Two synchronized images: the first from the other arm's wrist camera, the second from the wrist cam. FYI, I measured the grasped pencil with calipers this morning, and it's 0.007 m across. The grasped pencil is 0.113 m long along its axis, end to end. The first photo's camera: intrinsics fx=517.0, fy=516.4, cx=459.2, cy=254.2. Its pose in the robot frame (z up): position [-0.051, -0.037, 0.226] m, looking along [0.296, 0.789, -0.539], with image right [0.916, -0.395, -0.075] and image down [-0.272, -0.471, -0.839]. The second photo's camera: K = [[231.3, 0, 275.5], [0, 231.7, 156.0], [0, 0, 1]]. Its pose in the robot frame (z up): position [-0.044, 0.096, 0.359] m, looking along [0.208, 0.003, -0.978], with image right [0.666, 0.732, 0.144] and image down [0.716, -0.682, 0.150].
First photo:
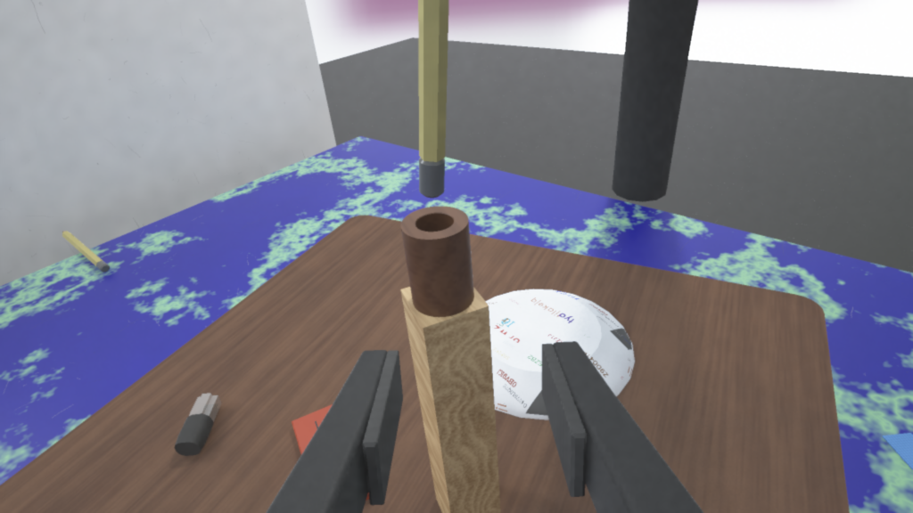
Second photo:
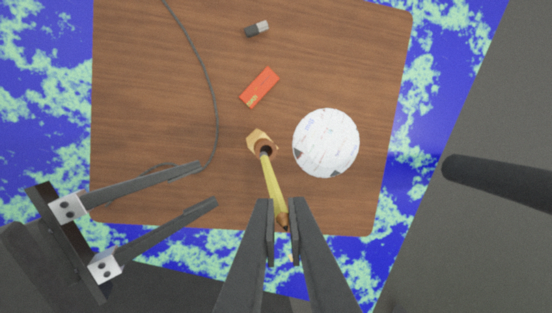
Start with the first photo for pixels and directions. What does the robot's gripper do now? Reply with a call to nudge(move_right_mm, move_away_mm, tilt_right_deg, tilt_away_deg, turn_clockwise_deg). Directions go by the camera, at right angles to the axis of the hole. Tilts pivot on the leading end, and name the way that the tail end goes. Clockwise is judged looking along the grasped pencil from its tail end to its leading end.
nudge(-0.1, 4.2, -6, 3, 0)
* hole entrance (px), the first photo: (434,221)
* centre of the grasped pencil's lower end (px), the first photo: (431,193)
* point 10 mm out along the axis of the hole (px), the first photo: (431,191)
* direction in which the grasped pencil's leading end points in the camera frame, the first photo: [-0.04, 0.81, 0.58]
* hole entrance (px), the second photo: (266,151)
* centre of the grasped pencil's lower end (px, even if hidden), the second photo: (263,155)
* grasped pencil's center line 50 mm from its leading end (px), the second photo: (269,175)
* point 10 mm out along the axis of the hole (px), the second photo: (267,152)
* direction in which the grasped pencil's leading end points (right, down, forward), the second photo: [-0.14, -0.27, 0.95]
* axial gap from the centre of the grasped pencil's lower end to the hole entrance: 11.4 mm
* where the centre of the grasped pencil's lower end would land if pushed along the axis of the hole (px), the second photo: (262,153)
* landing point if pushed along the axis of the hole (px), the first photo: (435,228)
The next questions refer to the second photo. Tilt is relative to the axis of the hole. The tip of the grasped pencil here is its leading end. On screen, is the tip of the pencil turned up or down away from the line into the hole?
up
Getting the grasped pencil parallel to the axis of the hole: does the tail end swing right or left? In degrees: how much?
0 deg
